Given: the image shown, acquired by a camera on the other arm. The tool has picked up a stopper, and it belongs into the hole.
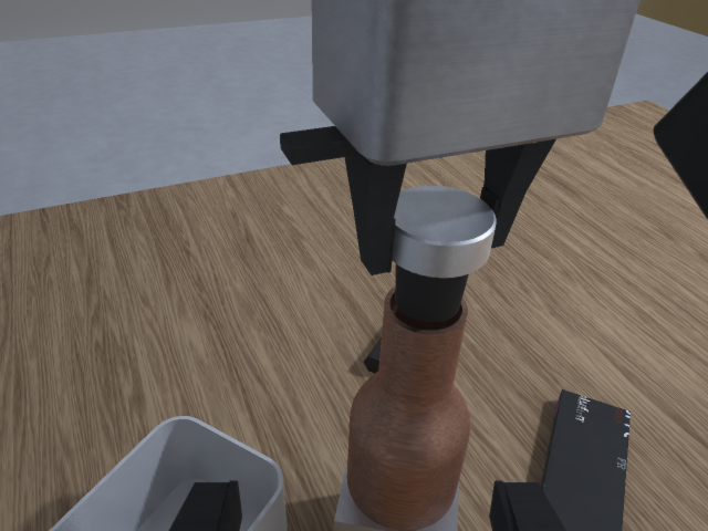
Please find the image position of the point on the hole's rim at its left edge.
[390, 300]
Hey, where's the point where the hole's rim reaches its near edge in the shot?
[422, 329]
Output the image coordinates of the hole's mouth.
[426, 305]
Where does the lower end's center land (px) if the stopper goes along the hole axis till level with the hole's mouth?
[426, 305]
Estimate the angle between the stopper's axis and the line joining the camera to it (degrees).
50°
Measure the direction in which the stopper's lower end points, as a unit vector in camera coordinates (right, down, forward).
[-0.03, 0.80, 0.60]
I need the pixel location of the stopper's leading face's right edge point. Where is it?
[459, 305]
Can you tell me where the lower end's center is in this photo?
[427, 300]
